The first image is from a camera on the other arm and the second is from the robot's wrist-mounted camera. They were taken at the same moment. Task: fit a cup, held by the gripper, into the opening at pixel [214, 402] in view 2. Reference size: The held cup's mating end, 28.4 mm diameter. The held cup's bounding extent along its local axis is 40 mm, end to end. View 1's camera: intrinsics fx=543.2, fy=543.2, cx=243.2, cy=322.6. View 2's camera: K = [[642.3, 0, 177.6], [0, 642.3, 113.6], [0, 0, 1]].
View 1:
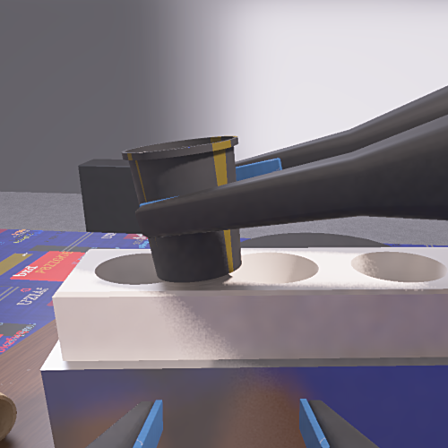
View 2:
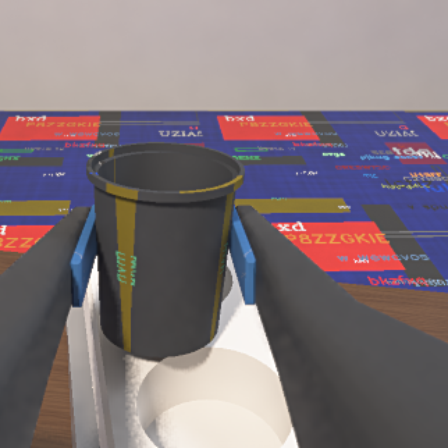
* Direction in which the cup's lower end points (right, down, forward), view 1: [0.12, 0.92, 0.38]
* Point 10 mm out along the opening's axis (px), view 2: (217, 364)
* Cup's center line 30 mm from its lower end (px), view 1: (185, 176)
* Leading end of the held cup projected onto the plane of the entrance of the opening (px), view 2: (159, 328)
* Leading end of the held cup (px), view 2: (159, 321)
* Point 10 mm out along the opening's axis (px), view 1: (272, 238)
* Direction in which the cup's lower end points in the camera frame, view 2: [-0.04, 0.97, 0.24]
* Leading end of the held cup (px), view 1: (199, 268)
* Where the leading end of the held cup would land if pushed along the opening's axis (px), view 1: (199, 274)
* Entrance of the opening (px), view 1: (271, 266)

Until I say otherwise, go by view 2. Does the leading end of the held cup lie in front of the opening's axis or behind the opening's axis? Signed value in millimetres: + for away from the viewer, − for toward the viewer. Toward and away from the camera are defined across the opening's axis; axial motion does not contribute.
22.1

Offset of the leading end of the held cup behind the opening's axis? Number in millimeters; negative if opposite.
22.1

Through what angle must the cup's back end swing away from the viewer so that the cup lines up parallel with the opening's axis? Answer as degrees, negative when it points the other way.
-7

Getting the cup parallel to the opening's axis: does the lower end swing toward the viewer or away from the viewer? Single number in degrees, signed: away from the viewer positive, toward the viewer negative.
7
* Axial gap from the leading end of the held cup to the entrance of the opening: 2.1 mm

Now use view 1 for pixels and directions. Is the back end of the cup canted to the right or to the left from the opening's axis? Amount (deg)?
Left, 7°
